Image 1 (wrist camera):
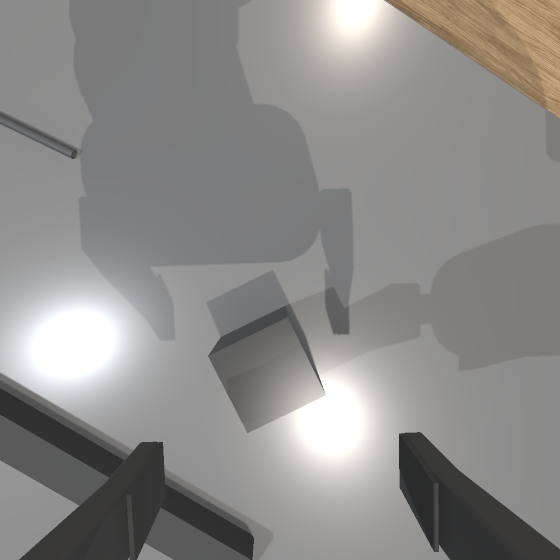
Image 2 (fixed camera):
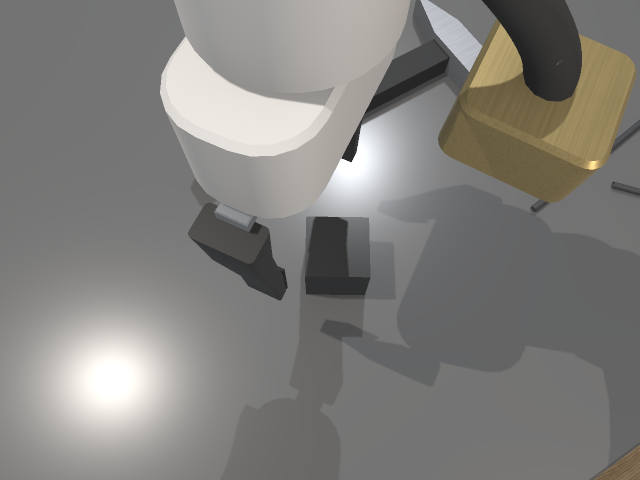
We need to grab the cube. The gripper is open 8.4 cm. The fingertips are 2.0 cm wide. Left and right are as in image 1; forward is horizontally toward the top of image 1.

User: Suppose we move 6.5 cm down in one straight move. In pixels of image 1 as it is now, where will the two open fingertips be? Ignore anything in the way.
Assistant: (200, 399) and (358, 393)

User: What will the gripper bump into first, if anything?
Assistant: Nothing

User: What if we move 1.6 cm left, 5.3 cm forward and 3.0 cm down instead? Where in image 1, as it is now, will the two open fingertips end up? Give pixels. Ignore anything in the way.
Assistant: (145, 309) and (341, 302)

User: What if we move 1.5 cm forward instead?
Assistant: (163, 428) and (399, 419)

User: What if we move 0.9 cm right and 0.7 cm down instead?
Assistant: (195, 458) and (418, 450)
